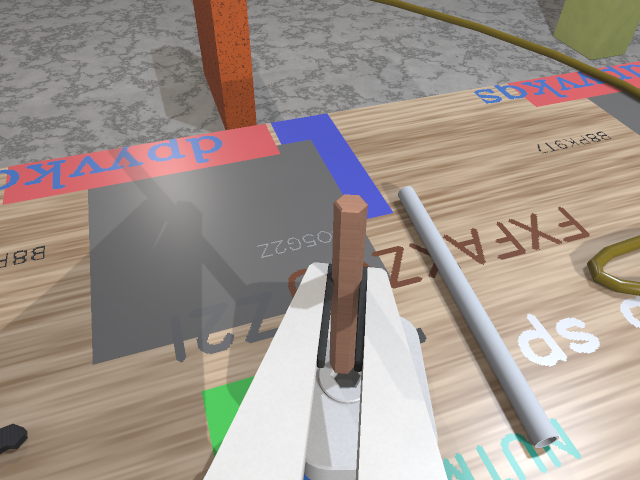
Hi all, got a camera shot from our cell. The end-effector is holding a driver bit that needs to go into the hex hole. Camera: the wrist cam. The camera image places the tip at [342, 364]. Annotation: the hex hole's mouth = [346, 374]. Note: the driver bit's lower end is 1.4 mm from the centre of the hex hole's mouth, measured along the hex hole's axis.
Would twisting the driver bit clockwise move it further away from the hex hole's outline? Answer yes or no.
Yes
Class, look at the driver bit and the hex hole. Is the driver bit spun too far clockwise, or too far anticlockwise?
clockwise
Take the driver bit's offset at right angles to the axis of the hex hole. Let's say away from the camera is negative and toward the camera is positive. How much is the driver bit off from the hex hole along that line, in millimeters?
-2 mm
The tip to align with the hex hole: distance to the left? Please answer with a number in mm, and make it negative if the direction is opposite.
-2
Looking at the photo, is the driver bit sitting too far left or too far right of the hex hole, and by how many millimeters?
Too far left, 2 mm
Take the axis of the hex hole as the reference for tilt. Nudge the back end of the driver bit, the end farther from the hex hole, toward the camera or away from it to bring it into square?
Toward the camera
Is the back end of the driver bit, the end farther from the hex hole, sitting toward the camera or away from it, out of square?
Away from it
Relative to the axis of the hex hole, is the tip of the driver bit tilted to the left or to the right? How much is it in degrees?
1° right
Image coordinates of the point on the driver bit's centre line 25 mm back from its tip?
[345, 308]
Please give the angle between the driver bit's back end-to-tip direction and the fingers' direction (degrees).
95
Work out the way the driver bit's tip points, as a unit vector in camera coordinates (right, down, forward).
[0.00, 0.77, 0.63]
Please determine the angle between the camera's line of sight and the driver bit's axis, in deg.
37
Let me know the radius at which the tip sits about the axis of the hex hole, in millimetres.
3
